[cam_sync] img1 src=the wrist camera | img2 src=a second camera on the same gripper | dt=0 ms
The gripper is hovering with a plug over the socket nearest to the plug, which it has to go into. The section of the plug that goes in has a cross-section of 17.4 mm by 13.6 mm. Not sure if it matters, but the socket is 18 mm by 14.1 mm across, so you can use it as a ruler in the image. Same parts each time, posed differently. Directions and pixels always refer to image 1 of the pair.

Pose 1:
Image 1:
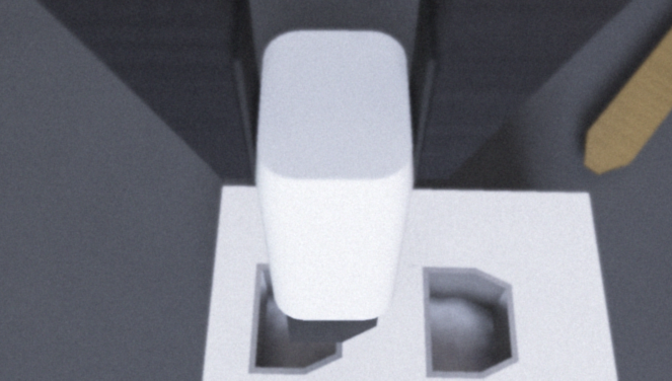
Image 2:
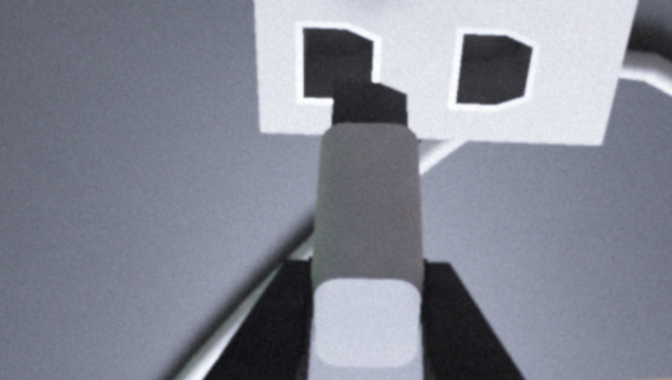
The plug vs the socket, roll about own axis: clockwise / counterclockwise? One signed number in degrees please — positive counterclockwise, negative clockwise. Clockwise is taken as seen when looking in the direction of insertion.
1.3
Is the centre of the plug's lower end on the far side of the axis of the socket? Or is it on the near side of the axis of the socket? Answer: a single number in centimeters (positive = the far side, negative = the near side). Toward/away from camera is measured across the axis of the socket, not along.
-0.08
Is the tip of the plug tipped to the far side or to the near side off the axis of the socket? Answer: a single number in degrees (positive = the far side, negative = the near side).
-4.0
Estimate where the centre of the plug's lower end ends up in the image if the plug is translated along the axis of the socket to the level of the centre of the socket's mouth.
(334, 318)

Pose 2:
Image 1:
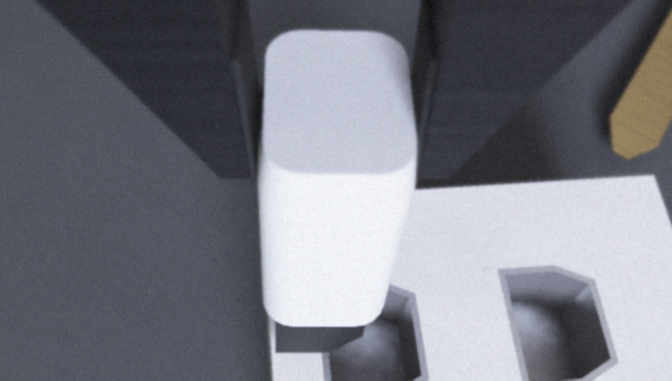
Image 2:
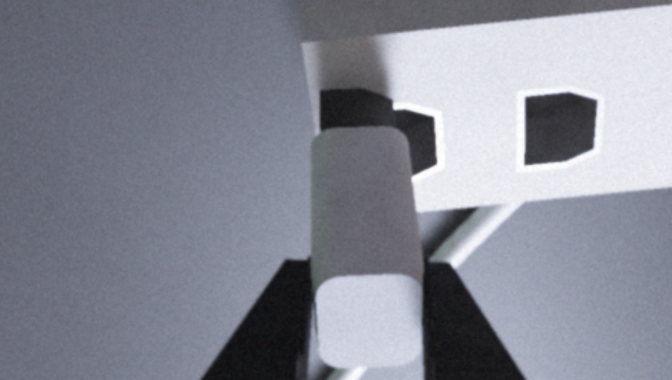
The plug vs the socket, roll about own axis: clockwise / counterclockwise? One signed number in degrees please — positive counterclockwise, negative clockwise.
-4.6
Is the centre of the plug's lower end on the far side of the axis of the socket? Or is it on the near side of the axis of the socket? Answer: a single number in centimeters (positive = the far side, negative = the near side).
0.35
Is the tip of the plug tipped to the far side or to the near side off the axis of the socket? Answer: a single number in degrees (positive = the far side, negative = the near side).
-4.4
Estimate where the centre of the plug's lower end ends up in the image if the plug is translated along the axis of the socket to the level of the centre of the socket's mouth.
(318, 303)
